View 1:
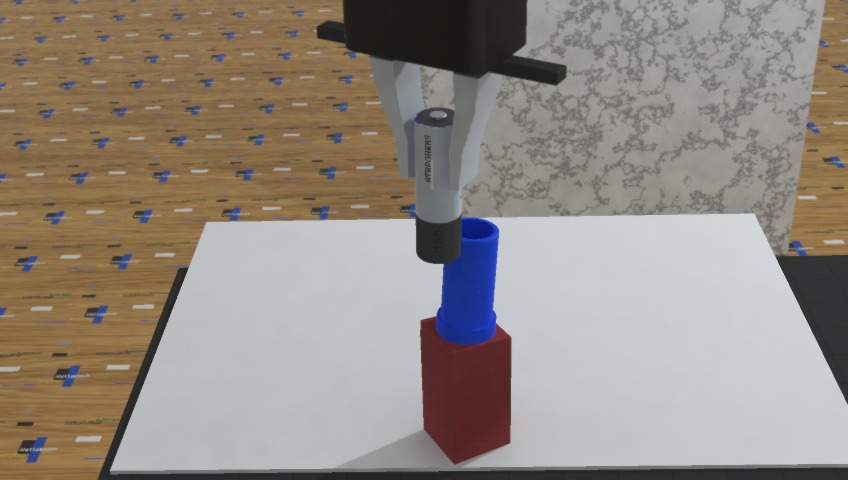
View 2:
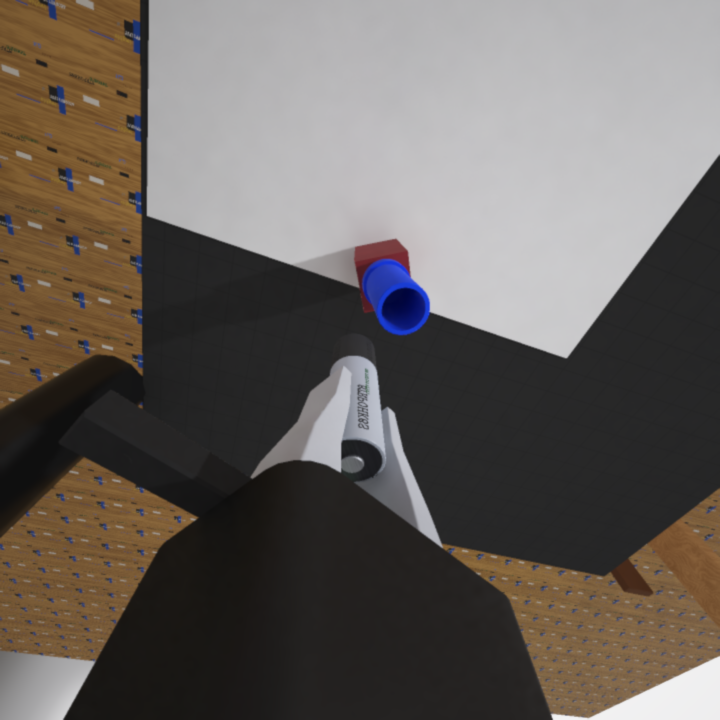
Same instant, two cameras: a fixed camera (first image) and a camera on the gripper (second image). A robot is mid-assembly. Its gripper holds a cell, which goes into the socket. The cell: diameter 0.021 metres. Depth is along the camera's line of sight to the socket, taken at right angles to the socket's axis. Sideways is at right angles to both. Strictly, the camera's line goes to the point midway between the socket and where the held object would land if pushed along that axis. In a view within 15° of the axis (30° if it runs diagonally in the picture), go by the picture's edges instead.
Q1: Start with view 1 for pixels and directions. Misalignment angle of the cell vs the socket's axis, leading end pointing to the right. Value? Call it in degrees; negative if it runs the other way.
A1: +3
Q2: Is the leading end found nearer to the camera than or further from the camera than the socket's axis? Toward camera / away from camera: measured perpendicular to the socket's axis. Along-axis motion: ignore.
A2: Nearer
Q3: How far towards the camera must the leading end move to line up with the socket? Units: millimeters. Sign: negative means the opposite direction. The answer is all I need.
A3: -28.4
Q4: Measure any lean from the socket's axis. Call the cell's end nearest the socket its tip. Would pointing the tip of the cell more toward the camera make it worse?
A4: No
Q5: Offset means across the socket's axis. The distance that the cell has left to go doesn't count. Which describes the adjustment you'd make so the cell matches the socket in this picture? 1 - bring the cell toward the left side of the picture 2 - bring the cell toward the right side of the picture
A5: 2
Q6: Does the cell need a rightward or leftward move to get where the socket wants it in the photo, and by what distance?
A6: Rightward, 15.4 mm
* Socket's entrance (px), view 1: (472, 229)
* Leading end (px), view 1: (438, 252)
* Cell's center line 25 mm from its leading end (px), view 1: (438, 206)
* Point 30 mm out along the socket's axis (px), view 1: (476, 173)
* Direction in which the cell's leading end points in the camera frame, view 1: [0.01, 0.85, 0.53]
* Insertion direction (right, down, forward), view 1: [-0.04, 0.89, 0.46]
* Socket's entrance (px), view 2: (403, 309)
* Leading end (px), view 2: (354, 351)
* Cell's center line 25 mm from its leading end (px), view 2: (353, 379)
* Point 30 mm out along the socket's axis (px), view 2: (419, 333)
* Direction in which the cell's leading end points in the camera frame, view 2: [-0.01, -0.51, 0.86]
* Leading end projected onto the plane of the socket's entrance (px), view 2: (353, 350)
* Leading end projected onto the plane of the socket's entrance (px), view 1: (438, 254)
